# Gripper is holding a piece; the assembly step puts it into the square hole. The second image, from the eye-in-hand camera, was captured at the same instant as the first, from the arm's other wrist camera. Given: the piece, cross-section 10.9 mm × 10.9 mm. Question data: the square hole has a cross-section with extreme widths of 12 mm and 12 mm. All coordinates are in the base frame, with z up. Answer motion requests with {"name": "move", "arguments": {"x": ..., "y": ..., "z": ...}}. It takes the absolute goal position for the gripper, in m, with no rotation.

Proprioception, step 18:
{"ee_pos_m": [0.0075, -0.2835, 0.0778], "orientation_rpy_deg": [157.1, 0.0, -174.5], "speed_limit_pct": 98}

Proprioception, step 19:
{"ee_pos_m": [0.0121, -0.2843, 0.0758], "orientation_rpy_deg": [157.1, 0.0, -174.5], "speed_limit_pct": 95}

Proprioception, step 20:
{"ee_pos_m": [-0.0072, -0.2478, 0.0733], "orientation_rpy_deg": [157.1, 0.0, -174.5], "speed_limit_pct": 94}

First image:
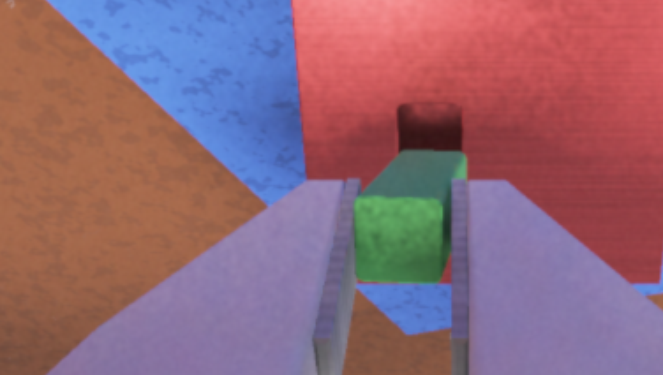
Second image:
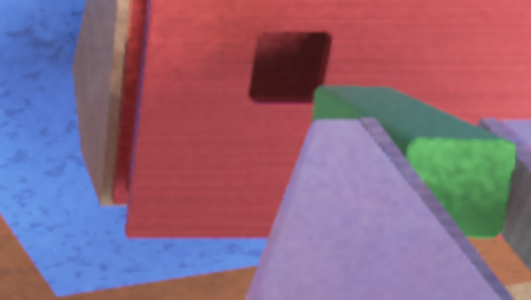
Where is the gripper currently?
[-0.0072, -0.2478, 0.0733]

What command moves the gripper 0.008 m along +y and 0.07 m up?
{"name": "move", "arguments": {"x": -0.0072, "y": -0.2398, "z": 0.1433}}

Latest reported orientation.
[157.1, 0.0, -174.5]
